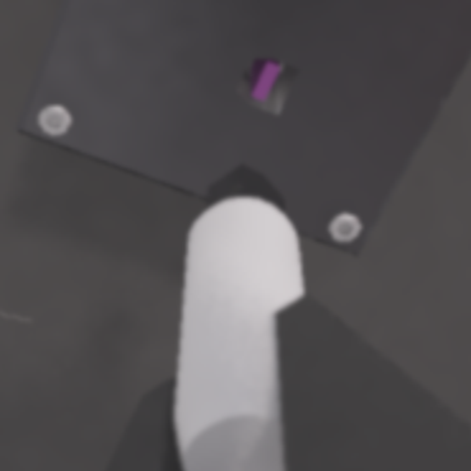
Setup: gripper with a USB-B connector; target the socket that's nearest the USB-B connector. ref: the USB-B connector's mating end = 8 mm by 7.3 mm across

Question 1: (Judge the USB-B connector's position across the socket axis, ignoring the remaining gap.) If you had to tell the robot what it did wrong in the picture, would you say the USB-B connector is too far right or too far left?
I'd say it's too far left.
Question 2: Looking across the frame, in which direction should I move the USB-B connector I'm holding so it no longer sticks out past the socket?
To the right.
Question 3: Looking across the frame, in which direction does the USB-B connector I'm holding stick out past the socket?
To the left.
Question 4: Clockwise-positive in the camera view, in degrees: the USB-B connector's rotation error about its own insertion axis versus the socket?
29°
